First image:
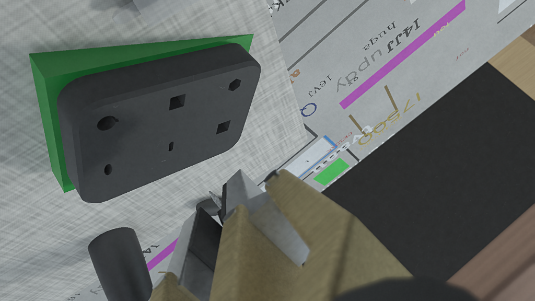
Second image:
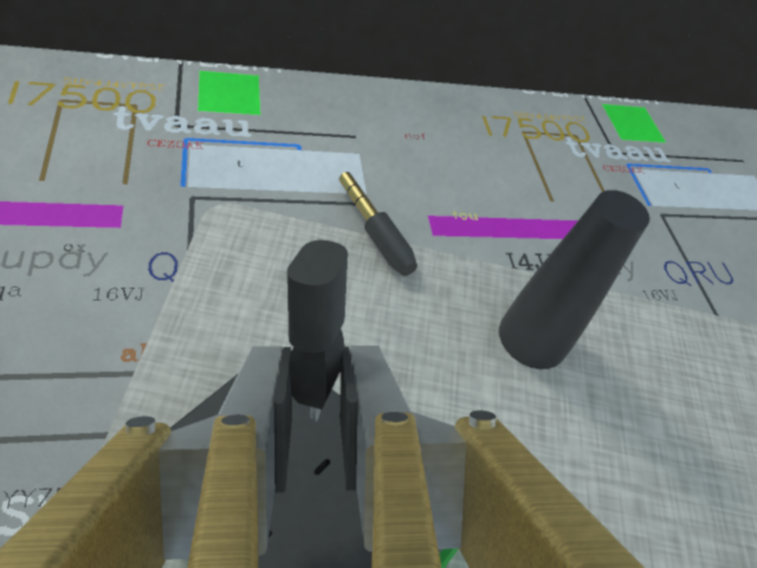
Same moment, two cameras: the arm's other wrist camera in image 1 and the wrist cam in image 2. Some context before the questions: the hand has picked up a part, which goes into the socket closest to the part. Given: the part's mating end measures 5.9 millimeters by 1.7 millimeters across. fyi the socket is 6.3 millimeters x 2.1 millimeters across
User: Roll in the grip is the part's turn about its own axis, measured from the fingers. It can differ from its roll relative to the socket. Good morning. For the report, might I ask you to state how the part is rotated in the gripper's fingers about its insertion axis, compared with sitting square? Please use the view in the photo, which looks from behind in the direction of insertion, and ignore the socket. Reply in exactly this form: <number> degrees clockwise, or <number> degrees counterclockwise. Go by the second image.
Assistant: 21 degrees clockwise

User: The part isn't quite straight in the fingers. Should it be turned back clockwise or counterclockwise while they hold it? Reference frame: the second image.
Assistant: It should be turned back counterclockwise, 21 degrees.

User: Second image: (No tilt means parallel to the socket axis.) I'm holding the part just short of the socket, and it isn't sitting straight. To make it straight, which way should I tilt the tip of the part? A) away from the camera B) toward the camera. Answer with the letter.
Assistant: A

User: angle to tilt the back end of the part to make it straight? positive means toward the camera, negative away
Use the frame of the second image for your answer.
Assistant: +9°

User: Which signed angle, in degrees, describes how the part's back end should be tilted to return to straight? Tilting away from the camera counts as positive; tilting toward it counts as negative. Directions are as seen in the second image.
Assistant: -9°

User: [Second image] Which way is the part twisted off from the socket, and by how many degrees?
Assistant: Counterclockwise, 22°

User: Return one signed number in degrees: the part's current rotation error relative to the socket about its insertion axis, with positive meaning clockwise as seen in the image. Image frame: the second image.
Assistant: -22

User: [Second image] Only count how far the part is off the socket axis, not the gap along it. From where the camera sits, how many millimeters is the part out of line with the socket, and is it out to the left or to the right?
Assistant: 2 mm, to the left

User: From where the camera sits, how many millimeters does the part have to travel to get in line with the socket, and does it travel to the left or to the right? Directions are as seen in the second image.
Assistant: 2 mm, to the right

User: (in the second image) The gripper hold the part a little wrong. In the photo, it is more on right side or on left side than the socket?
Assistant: Left side

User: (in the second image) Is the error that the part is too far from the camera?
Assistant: No

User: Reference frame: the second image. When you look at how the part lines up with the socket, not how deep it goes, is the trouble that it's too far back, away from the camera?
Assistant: No
